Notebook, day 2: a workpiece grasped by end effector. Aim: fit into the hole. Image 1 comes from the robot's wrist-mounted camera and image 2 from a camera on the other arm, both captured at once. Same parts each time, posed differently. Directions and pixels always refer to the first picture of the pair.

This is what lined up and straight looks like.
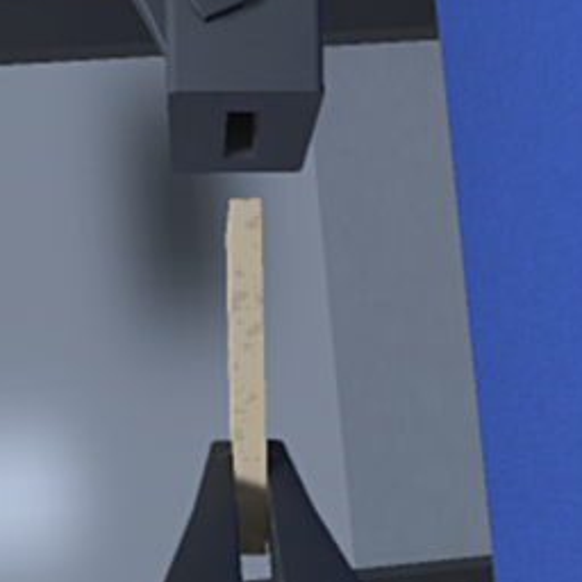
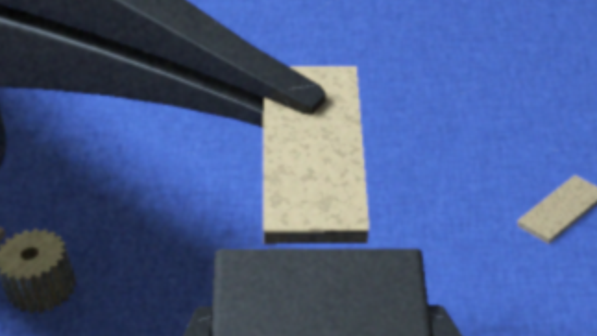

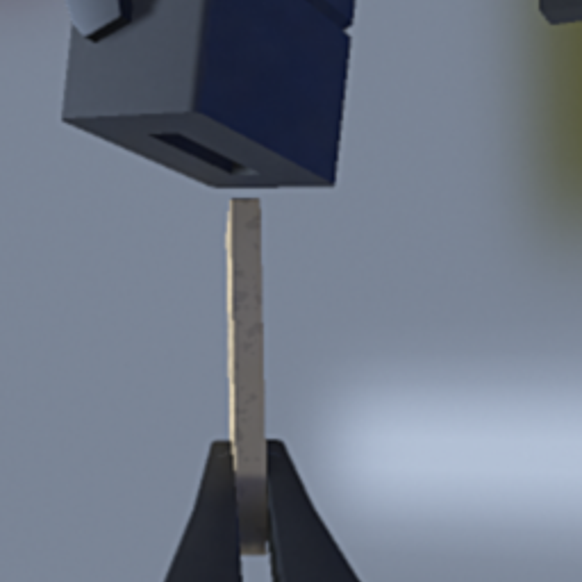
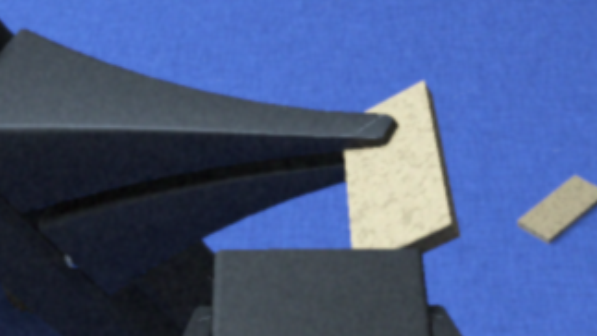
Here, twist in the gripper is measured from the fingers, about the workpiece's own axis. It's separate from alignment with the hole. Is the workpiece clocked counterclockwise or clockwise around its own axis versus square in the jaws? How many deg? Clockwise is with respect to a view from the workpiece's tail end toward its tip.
0 degrees

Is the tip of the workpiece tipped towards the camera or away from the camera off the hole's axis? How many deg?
Away, 4 degrees

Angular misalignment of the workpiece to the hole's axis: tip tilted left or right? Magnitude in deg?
Left, 7 degrees

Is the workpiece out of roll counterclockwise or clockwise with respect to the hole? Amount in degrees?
Clockwise, 33 degrees

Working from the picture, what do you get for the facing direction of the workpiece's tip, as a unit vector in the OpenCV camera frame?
[-0.02, -1.00, 0.07]

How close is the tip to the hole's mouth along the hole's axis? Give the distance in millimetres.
3.5 mm

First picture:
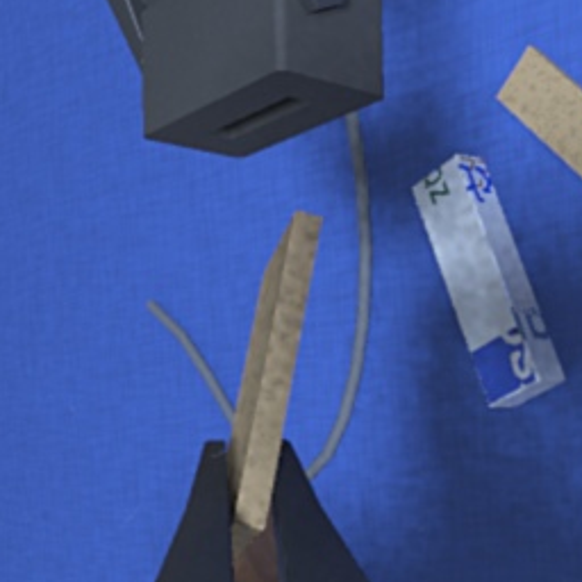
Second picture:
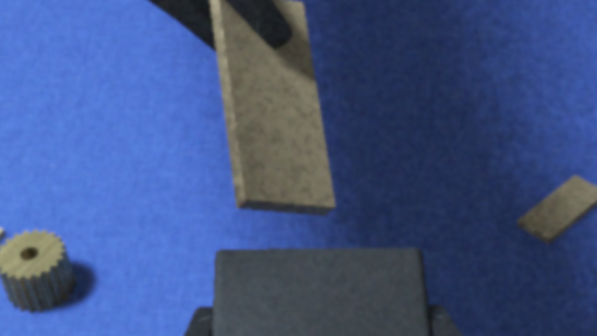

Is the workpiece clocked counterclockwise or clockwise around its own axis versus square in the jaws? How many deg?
Clockwise, 11 degrees

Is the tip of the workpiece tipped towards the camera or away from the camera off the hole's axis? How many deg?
Away, 18 degrees

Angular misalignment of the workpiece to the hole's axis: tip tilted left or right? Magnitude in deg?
Right, 11 degrees

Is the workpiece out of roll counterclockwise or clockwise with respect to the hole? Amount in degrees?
Counterclockwise, 26 degrees

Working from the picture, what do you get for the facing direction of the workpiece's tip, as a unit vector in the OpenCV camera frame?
[0.18, -0.91, 0.37]

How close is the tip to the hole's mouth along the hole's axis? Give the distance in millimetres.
16.2 mm

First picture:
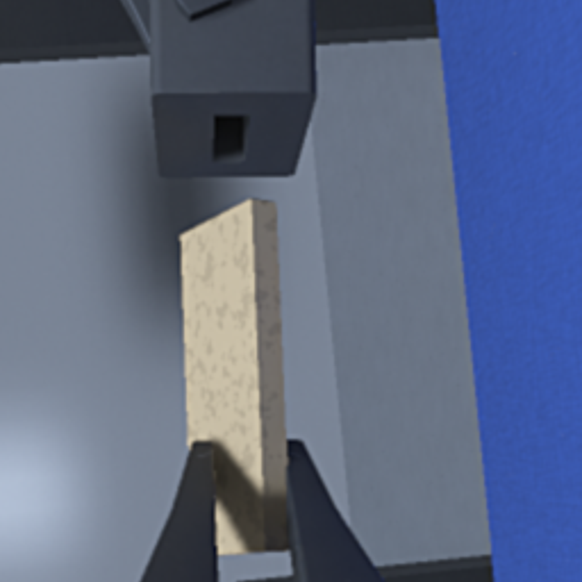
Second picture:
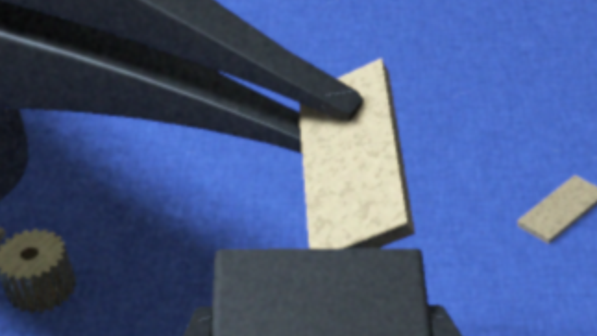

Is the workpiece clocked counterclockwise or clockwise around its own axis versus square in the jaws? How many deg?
Clockwise, 29 degrees

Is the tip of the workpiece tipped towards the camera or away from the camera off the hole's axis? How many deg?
Away, 2 degrees

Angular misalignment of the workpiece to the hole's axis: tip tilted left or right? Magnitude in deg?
Left, 1 degree

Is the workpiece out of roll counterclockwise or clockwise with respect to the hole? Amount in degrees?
Clockwise, 29 degrees

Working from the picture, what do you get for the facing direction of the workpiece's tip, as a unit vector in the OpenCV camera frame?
[-0.04, -0.99, 0.10]

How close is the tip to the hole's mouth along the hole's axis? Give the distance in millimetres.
6.8 mm

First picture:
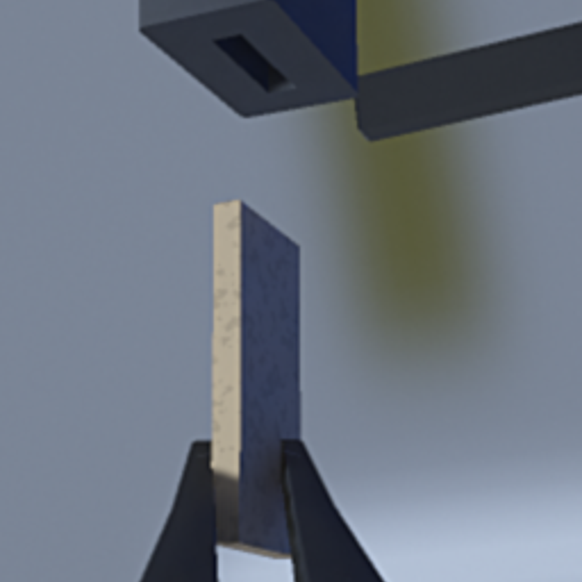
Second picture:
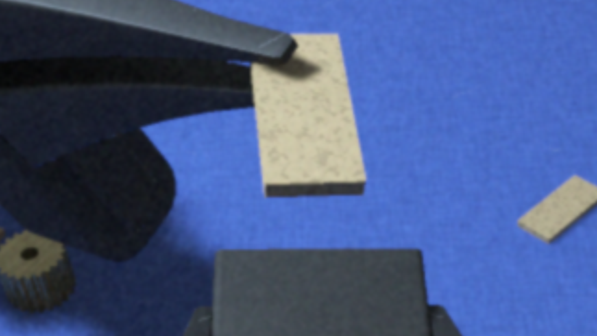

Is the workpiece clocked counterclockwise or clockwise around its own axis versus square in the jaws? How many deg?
Counterclockwise, 29 degrees

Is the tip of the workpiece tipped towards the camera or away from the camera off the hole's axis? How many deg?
Away, 4 degrees

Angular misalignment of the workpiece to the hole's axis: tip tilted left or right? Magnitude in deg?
Right, 1 degree

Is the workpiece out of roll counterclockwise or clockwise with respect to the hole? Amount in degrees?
Counterclockwise, 3 degrees

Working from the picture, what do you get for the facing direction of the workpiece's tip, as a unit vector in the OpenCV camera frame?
[0.00, -0.98, 0.20]

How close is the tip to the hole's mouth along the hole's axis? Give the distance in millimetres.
19.0 mm

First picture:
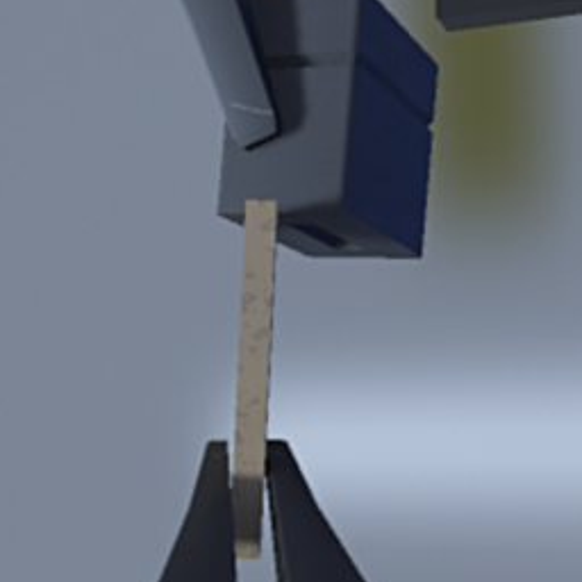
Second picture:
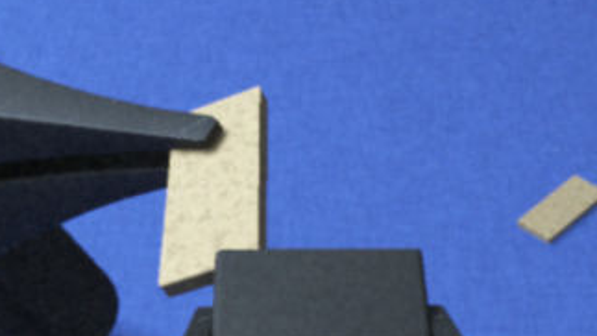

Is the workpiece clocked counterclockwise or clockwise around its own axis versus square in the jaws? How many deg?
Counterclockwise, 4 degrees

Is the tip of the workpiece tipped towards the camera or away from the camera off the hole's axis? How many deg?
Away, 1 degree

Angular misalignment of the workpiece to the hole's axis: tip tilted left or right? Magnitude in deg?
Left, 2 degrees

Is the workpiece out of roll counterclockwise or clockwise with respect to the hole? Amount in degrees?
Clockwise, 24 degrees

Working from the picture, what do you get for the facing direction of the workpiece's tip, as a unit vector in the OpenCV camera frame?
[0.05, -1.00, 0.02]

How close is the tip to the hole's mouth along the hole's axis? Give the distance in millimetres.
0.3 mm
